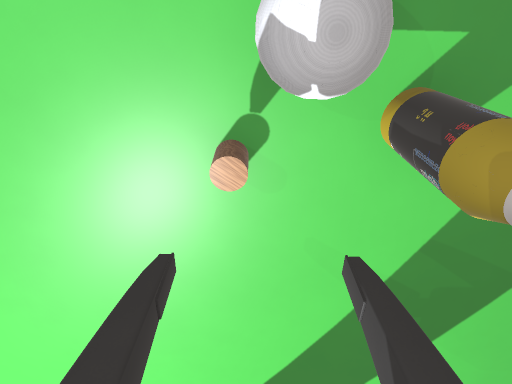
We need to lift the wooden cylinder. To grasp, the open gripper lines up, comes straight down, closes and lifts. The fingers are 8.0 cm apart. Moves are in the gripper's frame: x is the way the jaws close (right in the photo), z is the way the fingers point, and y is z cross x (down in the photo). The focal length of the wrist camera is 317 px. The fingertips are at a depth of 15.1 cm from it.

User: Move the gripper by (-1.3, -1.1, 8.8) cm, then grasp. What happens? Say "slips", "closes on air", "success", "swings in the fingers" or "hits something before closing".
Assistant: success
